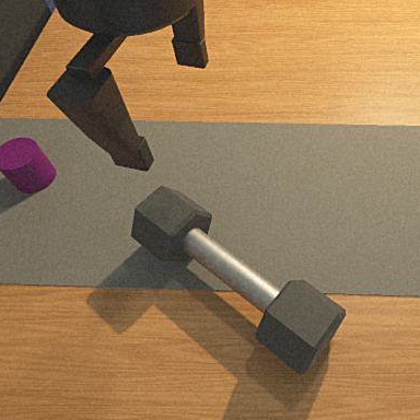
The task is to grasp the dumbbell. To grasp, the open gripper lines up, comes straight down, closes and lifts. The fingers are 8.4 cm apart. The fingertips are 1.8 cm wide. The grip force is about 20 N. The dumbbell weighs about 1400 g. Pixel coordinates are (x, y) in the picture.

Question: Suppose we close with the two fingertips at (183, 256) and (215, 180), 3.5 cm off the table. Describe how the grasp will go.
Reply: It slips out of the fingers as they lift.
